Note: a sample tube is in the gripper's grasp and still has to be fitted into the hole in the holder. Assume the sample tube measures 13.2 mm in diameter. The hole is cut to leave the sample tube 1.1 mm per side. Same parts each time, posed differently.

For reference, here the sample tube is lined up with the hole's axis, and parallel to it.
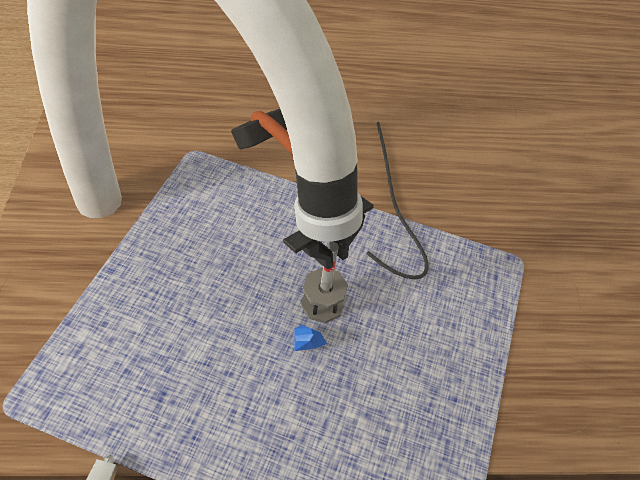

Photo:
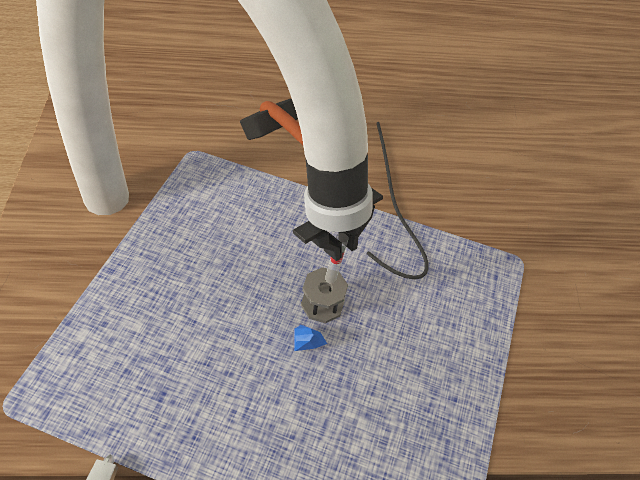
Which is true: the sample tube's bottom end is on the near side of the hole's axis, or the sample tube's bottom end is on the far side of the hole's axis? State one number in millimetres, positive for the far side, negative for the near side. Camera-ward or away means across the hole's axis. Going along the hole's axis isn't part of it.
4.5
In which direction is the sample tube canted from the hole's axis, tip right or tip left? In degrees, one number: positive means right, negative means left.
-4
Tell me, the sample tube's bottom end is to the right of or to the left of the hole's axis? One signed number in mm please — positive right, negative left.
4.0
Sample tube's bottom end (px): [330, 279]
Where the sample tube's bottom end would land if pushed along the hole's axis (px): [329, 284]

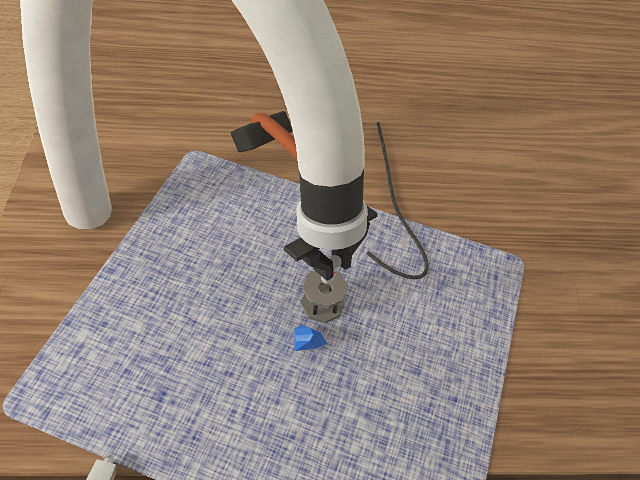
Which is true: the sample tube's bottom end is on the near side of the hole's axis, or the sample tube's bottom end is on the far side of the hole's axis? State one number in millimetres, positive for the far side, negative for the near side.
-2.5
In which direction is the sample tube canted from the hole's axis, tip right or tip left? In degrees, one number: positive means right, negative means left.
-4
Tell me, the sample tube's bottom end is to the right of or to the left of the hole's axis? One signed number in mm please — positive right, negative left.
-0.2
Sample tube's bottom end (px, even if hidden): [327, 278]
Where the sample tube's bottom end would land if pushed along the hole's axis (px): [325, 289]

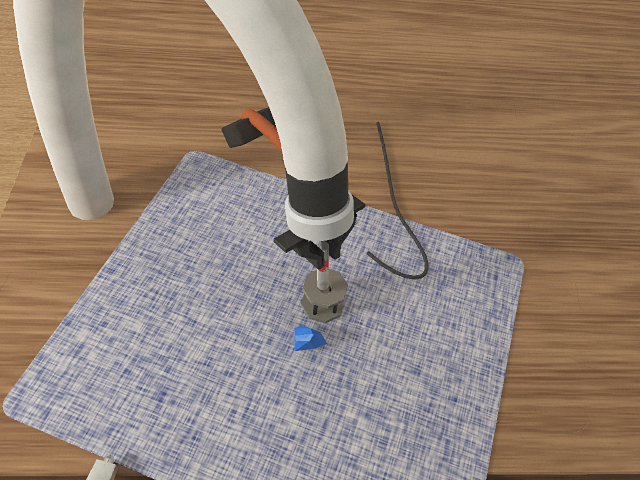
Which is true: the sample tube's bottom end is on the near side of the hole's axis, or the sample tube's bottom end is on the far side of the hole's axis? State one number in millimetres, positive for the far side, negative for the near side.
-3.5
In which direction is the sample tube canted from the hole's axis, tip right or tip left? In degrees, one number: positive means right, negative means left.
5
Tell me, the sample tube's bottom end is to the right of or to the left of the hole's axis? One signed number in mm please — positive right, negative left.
-3.6
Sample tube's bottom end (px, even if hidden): [322, 285]
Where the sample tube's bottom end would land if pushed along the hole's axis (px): [322, 289]

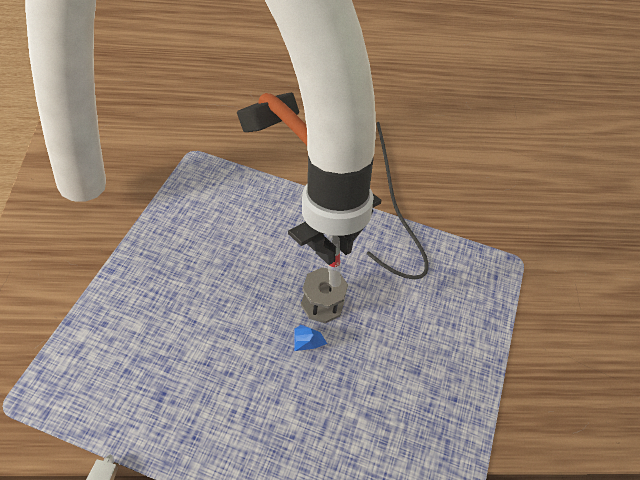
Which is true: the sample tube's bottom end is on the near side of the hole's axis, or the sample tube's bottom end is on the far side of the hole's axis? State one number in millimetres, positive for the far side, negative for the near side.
-9.1
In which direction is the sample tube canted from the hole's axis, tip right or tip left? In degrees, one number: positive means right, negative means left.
7
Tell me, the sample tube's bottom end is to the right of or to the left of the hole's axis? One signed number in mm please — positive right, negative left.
9.8
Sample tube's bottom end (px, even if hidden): [335, 282]
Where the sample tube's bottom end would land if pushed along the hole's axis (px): [332, 295]

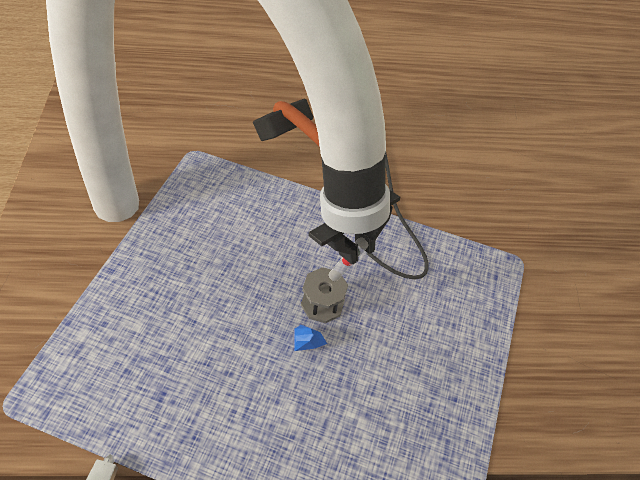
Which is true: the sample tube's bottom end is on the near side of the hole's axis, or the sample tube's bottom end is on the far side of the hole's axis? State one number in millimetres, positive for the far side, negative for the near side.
-1.4
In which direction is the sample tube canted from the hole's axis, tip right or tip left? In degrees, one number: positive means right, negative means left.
-17
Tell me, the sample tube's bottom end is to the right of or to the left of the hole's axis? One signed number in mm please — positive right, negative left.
6.9
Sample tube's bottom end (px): [333, 276]
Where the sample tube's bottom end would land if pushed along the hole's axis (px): [331, 289]

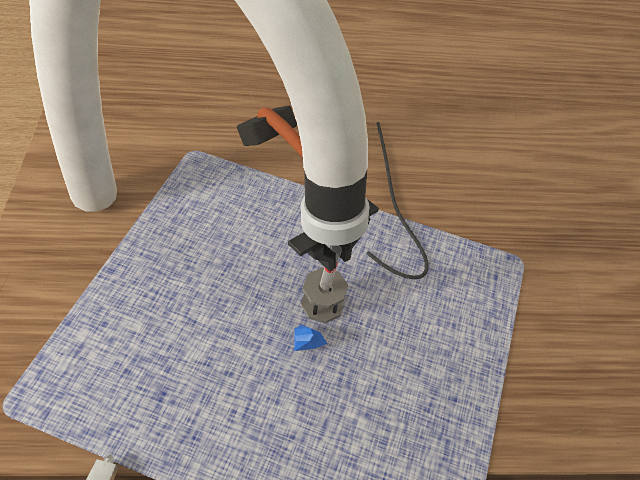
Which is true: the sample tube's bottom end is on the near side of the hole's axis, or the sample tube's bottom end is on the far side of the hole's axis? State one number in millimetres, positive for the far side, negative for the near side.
-1.8
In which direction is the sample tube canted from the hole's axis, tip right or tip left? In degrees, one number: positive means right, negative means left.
-3
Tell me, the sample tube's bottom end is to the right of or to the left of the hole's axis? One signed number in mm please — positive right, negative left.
-0.8
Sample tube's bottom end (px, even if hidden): [325, 285]
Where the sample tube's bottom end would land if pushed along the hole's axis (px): [324, 288]

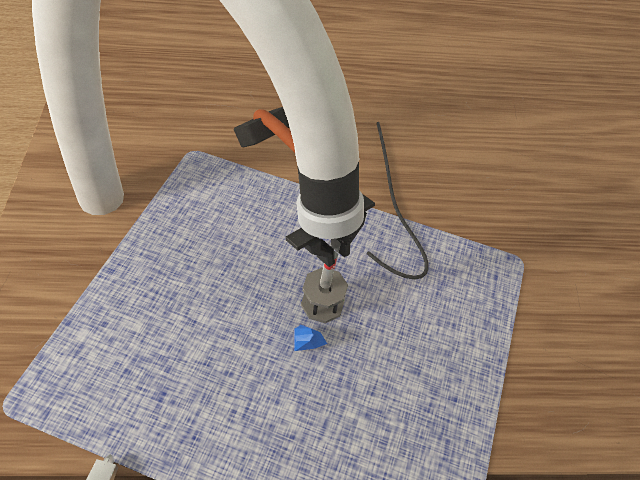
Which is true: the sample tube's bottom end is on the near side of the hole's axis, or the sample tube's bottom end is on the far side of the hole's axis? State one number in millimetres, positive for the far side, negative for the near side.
3.7
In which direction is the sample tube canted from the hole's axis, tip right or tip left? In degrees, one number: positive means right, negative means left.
-2
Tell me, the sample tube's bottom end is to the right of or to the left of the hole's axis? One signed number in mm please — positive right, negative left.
-1.2
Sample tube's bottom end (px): [325, 284]
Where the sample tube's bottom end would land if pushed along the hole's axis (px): [325, 284]
